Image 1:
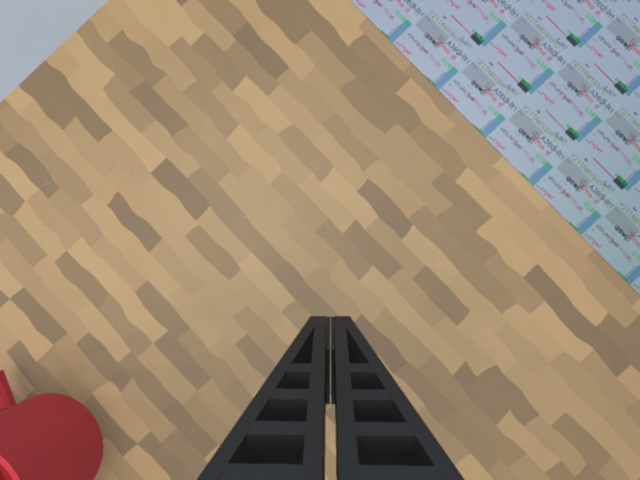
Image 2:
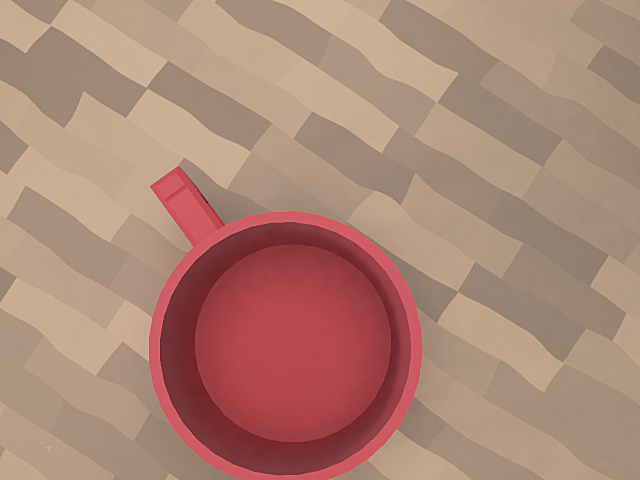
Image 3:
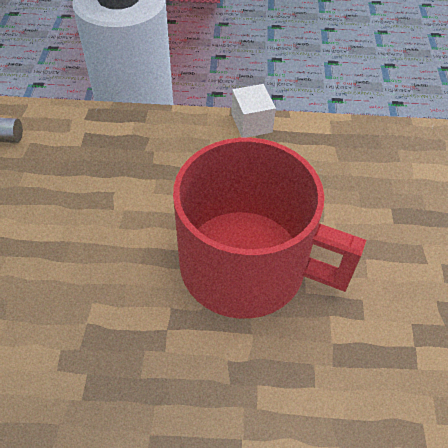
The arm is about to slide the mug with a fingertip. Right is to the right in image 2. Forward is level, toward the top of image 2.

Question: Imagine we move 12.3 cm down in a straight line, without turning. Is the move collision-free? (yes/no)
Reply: yes
